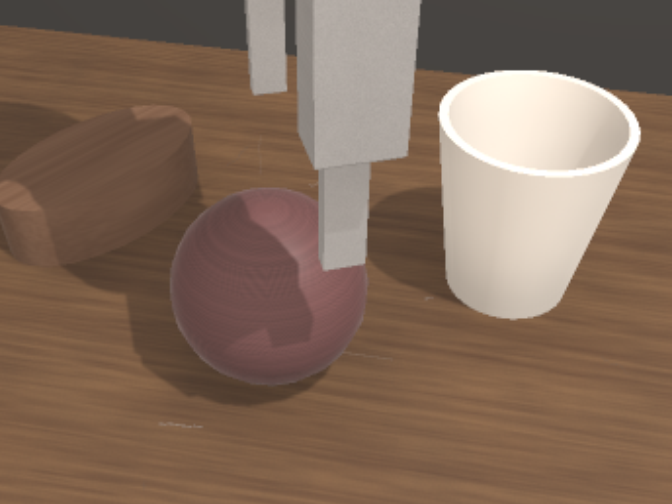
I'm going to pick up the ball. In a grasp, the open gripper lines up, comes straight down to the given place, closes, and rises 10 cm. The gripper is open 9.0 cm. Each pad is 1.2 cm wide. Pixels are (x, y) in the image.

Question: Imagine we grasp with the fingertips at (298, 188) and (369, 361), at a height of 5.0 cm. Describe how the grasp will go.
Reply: It slips out of the fingers as they lift.
